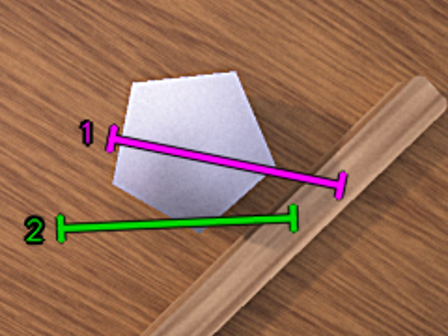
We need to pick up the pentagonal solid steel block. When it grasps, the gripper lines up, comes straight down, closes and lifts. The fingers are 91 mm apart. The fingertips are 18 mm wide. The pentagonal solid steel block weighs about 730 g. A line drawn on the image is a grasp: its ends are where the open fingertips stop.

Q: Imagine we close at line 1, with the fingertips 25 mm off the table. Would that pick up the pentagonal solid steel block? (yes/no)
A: yes
